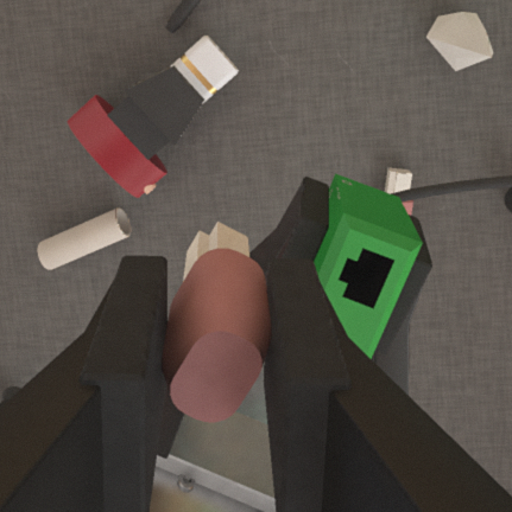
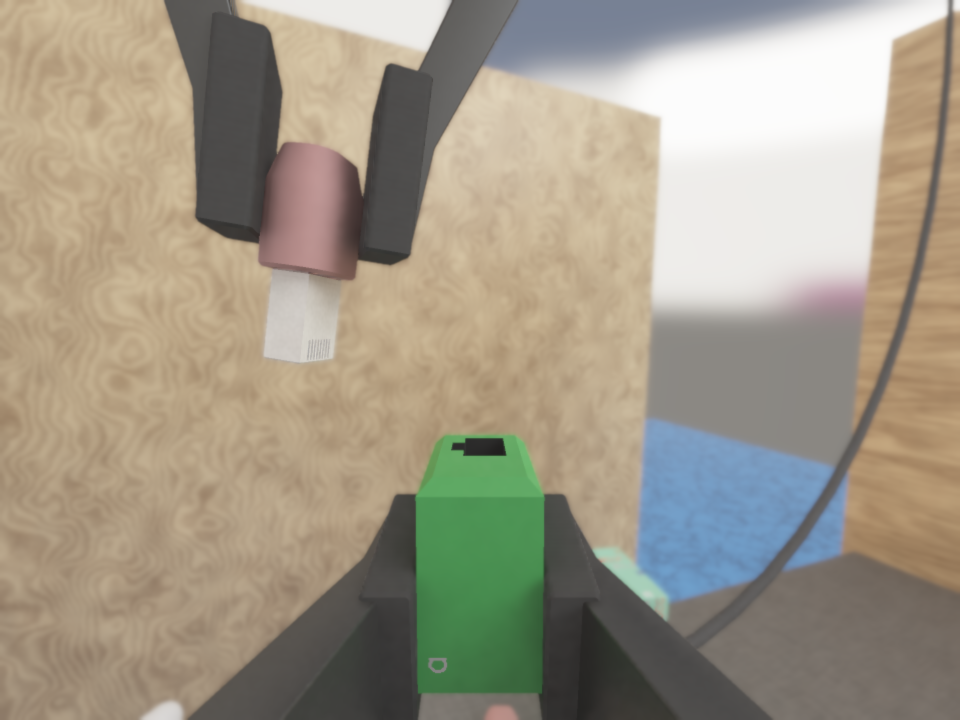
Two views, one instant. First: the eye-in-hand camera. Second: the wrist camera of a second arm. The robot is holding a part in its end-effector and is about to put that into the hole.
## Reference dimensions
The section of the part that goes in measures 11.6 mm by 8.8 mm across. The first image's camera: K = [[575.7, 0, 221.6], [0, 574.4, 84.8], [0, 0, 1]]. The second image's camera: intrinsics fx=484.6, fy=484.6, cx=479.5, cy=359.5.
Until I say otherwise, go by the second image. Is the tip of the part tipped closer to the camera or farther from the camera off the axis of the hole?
farther

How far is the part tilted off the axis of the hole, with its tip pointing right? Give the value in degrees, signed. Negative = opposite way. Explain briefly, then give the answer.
Tip at (300, 359)
30 mm back along its center line: (318, 186)
If it were straight, that would be at (294, 184)
The difference has a component of 24.7 px right
At about 6.13 px/mm, that's 24.7 / 6.13 = 4.0 mm
Its back end leans asin(4.0 / 30) = 8° that way, so its tip points left
So: -8

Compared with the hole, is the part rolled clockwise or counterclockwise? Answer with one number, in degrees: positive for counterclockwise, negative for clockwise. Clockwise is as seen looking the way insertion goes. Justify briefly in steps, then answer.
Across its tip, its midline runs from (277, 355) to (323, 362)
Matched to the hole, that would run from (275, 355) to (325, 362)
So it's rolled about 10° clockwise
So: -10

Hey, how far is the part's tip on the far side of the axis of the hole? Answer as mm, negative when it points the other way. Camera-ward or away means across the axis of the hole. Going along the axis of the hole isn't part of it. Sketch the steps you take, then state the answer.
The second image: tip at (300, 359), hole at (484, 446)
The first image: tip at (218, 253), hole at (368, 278)
Let g be the gap along the axis, d the offset away from the second image's camera, and s the offset to the right in the second image
s ≈ -31.9 mm
In the second image it looks 15.0 mm out along the axis: 0.97 g + 0.25 d + 0.05 s = 15.0
In the first image it looks -9.4 mm out along the axis: 0.46 g - 0.81 d + 0.36 s = -9.4
Solving: g = 15.5 mm, d = 6.2 mm
So: 6.2
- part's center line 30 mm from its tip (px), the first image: (216, 354)
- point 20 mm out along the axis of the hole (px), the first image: (381, 330)
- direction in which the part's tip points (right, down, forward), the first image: [0.00, -0.20, 0.98]
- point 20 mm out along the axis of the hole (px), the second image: (484, 333)
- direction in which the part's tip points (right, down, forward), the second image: [-0.14, 0.99, 0.09]
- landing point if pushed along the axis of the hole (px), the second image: (302, 445)
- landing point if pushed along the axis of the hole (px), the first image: (227, 222)

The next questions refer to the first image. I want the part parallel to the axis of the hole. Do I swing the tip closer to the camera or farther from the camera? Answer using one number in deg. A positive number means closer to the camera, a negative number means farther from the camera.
-3

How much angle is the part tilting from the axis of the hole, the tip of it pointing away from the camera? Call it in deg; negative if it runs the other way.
-3
